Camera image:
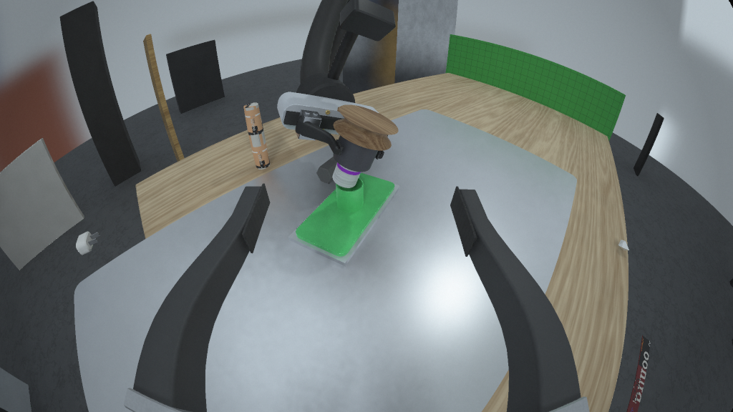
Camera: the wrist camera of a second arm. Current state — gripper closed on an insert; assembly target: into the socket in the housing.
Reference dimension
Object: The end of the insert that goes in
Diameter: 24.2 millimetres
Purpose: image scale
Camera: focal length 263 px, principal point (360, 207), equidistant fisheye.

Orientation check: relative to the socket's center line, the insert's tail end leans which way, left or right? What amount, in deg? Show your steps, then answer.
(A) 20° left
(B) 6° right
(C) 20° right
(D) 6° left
Tip at (343, 180)
50 mm back along its center line: (361, 136)
If it were straight, that would be at (342, 134)
The difference has a component of 19.3 px right
At about 1.14 px/mm, that's 19.3 / 1.14 = 16.9 mm
Its tail end leans asin(16.9 / 50) = 20° that way, so its tip points left
Final answer: C
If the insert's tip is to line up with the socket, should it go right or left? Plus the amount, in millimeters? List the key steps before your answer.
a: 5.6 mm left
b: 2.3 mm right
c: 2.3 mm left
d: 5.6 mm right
Tip at (343, 180), socket at (349, 183)
Gap along the axis ≈ 6.3 mm
Pushed straight in, it lands at (344, 185)
Its miss has a component of 5.6 px left
Scale that way ≈ 1.0 px/mm
Offset = 5.6 / 1.0 = 5.6 mm
Final answer: d
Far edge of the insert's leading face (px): (343, 174)
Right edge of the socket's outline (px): (362, 183)
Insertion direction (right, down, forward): [-0.01, 0.75, 0.66]
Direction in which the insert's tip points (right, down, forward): [-0.35, 0.72, 0.60]
